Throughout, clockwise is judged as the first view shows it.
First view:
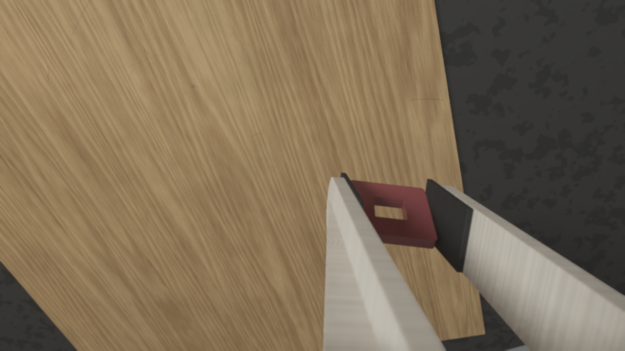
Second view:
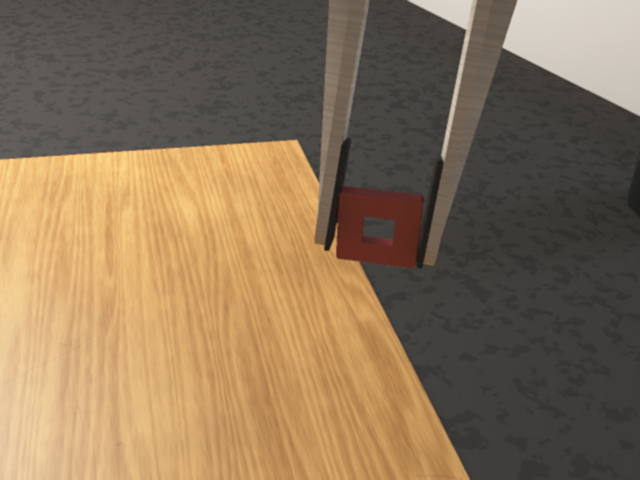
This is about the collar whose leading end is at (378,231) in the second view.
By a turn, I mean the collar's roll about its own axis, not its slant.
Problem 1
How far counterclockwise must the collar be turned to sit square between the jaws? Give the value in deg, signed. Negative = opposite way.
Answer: +4
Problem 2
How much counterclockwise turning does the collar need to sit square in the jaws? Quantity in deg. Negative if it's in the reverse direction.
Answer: +4
